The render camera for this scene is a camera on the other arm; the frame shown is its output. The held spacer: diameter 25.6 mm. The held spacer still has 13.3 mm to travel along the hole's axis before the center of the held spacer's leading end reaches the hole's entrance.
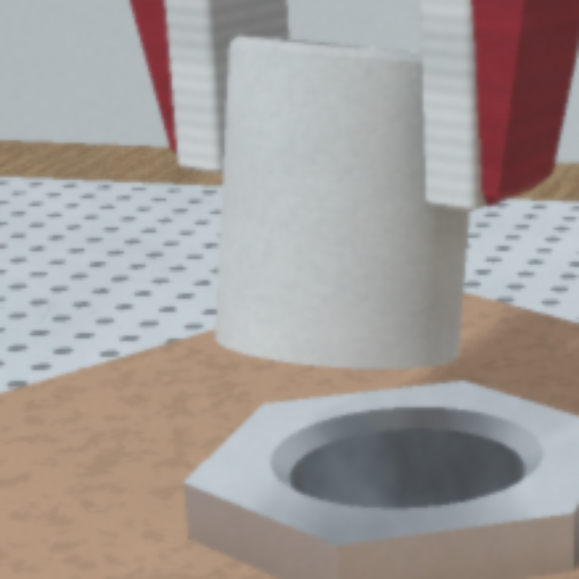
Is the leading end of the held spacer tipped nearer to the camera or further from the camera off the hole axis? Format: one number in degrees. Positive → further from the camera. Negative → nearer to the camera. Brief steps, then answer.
If it were straight, the held spacer would be seen about 72° from end-on
It's seen about 80° from end-on
Its tail end leans 80 - 72 = 8° further from the camera, so its leading end points nearer to the camera
Answer: -8
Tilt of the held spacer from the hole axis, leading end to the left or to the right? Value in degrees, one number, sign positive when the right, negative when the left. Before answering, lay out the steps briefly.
Leading end at [338, 345]
30 mm back along its center line: [356, 56]
If it were straight, that would be at [322, 59]
The difference has a component of 34.0 px to the right
At about 9.97 px/mm, that's 34.0 / 9.97 = 3.4 mm
Its tail end leans asin(3.4 / 30) = 7° that way, so its leading end points to the left
Answer: -7
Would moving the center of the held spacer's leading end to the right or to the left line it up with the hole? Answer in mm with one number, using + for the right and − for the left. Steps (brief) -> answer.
Leading end at [338, 345], hole at [407, 454]
Gap along the axis ≈ 13.3 mm
Pushed straight in, it lands at [344, 462]
Its miss has a component of 63.1 px to the left
Scale that way ≈ 9.22 px/mm
Offset = 63.1 / 9.22 = 6.8 mm
Answer: 6.8
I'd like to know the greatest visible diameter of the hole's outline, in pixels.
236 px
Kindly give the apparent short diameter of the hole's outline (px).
87 px
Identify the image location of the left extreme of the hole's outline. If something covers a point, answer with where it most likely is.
[288, 459]
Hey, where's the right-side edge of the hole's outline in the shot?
[524, 448]
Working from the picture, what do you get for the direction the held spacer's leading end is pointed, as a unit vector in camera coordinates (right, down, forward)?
[-0.09, 0.97, 0.22]
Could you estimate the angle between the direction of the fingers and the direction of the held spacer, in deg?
11°
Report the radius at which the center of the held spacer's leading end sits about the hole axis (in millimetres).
7.0 mm
